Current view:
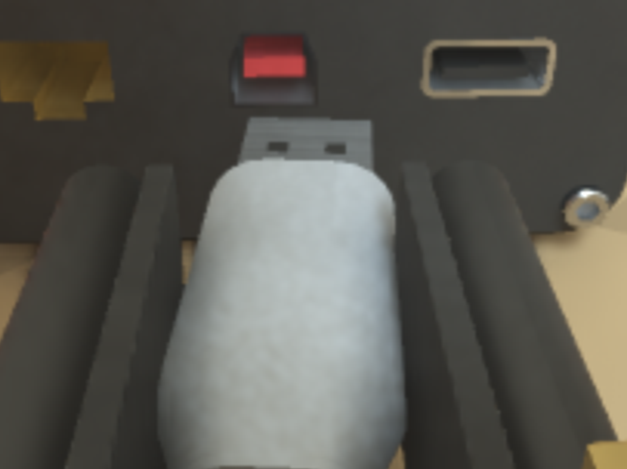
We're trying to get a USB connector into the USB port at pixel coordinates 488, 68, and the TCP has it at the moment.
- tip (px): (310, 137)
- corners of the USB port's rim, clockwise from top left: (431, 46), (550, 45), (543, 89), (428, 90)
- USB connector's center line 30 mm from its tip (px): (285, 362)
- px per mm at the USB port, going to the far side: 8.2
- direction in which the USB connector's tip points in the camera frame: [0.04, -0.47, 0.88]
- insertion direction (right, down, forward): [-0.04, -0.47, 0.88]
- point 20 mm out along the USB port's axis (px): (539, 166)
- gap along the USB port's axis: 9 mm
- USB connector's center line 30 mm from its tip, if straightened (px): (323, 362)
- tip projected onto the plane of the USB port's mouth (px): (307, 94)
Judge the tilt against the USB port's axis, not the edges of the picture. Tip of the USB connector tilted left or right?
Right
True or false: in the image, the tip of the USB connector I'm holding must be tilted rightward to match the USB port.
False
